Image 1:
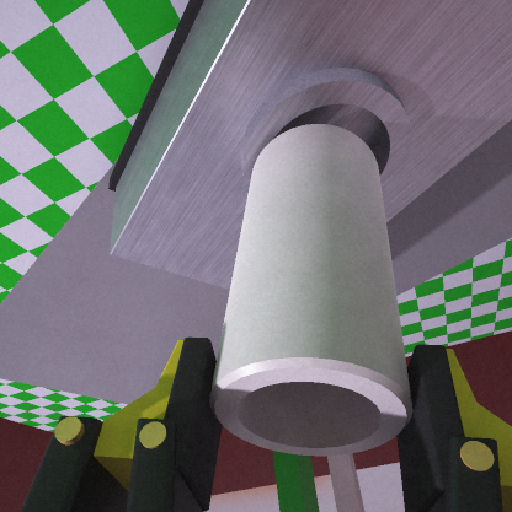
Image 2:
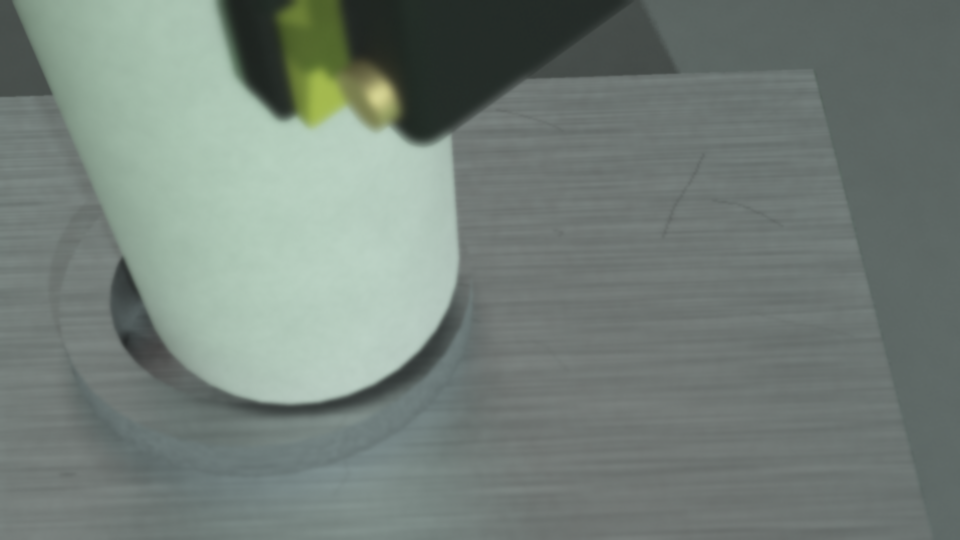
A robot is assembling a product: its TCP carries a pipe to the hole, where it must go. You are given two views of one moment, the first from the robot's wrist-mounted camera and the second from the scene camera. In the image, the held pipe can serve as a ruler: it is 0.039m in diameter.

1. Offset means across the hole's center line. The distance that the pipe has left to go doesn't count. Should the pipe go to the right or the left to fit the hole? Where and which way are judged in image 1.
It should go to the right.
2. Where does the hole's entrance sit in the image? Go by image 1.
(325, 164)
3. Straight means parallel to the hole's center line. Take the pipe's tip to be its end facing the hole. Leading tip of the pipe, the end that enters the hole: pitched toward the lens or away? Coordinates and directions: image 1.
Away
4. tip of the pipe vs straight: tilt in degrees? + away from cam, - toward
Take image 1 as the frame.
+11°
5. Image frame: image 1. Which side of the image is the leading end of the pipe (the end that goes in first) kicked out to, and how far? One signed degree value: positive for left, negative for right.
-8°
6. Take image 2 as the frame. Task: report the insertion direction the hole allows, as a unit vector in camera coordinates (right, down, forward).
[0.02, 0.68, 0.73]
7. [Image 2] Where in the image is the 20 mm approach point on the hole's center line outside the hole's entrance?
(246, 166)
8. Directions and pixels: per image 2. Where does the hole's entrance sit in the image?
(266, 281)
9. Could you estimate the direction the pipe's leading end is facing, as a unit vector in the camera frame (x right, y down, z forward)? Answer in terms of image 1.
[0.11, -0.78, 0.62]
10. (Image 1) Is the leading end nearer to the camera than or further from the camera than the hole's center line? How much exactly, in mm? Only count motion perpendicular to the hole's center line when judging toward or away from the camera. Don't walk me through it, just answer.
further, 1.5 mm
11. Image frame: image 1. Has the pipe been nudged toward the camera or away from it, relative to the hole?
Away from it
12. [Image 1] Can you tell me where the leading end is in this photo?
(313, 186)
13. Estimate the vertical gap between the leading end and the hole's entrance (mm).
5.9 mm
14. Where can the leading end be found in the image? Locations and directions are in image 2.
(300, 258)
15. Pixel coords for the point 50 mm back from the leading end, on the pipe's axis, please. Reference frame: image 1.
(310, 308)
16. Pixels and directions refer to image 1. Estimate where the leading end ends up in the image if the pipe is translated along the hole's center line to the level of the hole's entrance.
(310, 173)
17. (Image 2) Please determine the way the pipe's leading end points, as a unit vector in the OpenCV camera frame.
[0.02, 0.48, 0.88]
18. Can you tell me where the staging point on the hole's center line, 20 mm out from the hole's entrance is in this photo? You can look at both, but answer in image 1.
(338, 210)
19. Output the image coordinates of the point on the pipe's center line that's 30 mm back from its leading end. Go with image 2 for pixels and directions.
(267, 122)
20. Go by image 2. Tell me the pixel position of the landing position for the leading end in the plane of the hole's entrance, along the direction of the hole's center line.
(305, 290)
